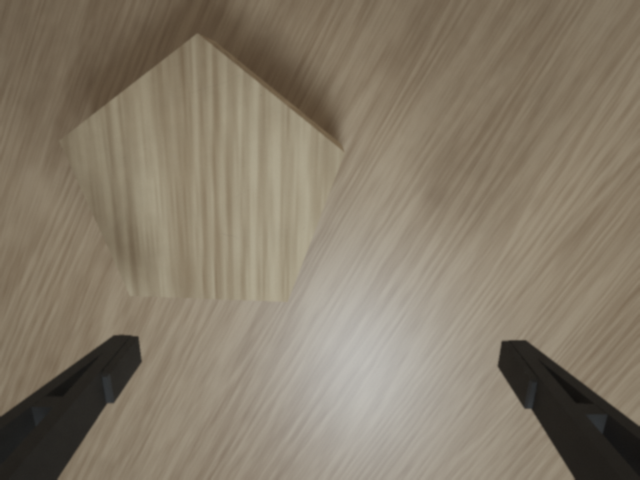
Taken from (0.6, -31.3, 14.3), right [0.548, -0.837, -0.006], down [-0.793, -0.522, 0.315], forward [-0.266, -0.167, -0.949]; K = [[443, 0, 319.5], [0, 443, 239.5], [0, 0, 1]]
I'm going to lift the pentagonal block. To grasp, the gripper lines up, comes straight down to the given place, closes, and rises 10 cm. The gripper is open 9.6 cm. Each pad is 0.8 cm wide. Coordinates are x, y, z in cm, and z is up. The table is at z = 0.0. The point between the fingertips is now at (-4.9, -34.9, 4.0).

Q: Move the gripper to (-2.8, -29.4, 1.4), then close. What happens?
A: It's held firmly, and lifts cleanly.

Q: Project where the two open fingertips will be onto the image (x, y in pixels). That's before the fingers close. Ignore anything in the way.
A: (37, 155) and (368, 159)

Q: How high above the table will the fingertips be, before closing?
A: 1.4 cm

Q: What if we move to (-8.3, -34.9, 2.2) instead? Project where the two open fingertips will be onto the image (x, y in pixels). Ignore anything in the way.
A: (117, 392) and (410, 396)

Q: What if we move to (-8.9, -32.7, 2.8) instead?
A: (35, 388) and (345, 392)
